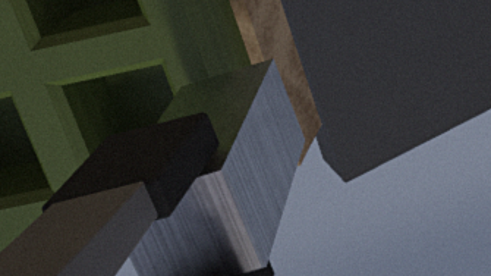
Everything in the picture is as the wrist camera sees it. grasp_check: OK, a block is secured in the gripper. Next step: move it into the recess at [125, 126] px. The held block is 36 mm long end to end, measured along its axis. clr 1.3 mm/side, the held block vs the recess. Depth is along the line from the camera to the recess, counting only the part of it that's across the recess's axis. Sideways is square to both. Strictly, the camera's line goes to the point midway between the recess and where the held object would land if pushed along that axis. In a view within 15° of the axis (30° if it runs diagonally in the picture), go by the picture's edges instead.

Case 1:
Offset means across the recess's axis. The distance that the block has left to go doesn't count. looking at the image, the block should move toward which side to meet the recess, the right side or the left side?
the left side
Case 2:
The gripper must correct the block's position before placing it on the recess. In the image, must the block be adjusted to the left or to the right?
To the left
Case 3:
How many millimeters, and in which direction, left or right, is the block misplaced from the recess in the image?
14.1 mm, right
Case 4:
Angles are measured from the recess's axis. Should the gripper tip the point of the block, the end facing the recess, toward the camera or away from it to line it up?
Toward the camera
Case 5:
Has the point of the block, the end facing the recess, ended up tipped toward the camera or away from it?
Away from it
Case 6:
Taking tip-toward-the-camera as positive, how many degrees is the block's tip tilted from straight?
-7 degrees
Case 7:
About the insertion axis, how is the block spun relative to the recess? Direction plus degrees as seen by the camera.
CCW 3°
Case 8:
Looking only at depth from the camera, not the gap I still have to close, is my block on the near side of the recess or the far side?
It's on the near side.
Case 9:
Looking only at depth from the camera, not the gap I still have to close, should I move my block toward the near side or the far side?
Toward the far side.
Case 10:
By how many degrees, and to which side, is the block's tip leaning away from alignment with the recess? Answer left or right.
4 degrees, left
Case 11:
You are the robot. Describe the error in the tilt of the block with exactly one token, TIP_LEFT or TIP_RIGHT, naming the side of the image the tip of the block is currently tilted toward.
TIP_LEFT
